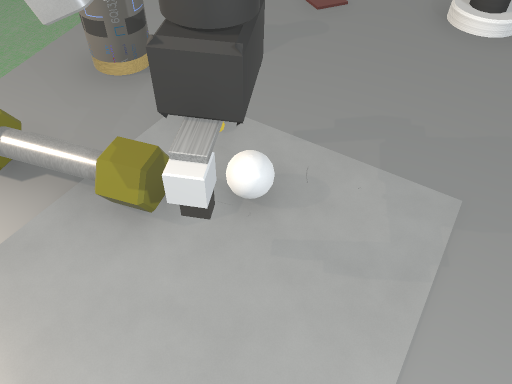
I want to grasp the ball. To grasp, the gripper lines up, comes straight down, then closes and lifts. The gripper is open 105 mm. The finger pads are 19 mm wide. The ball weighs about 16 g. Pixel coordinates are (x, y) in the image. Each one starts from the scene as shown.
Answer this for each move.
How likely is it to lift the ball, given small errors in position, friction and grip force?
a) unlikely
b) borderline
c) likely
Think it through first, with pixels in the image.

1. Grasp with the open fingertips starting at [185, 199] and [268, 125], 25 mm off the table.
Way in: clear.
The fingers overlap it by 9 mm from their tips.
They meet a corner or a slope.
That's too steep for friction to hold.
Answer: a

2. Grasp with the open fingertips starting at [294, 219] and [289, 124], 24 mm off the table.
Way in: clear.
Between the pads: nothing. They close 5 mm to the side of it.
Answer: a

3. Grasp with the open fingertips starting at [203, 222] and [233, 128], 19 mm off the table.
Way in: clear.
The fingers overlap it by 12 mm from their tips.
They meet a corner or a slope.
That's too steep for friction to hold.
Answer: a
